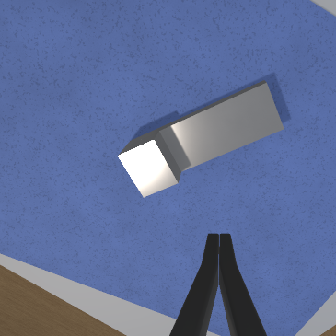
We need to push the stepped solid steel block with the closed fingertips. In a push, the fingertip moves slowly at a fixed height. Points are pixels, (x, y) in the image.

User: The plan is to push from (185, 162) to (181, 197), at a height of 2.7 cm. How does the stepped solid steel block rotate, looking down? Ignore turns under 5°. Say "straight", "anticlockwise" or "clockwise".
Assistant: straight
